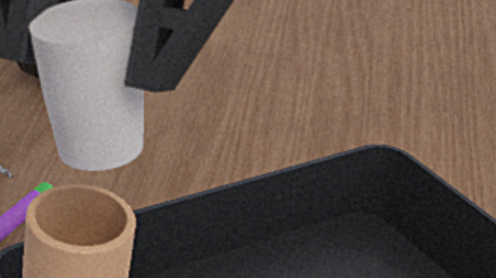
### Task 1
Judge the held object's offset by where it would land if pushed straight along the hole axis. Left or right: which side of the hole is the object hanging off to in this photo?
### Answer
right
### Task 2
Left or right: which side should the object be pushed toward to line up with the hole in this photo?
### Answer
left
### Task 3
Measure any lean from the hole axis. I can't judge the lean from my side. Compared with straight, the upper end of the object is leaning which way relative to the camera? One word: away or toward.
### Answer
away
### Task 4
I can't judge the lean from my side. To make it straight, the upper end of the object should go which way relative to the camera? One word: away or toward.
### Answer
toward
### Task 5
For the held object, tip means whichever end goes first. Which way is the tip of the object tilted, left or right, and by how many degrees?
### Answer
Right, 11 degrees
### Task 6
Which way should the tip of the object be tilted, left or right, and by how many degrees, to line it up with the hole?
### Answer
Left, 11 degrees
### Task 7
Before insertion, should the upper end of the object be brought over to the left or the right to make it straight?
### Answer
right
